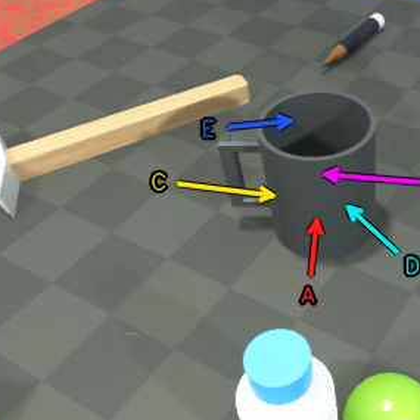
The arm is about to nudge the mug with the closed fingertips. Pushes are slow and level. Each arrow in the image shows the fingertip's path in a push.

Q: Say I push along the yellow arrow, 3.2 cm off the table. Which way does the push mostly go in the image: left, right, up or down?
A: right

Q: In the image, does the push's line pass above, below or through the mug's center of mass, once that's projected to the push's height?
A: Below it

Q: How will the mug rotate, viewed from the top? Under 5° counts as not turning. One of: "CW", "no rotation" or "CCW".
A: CCW
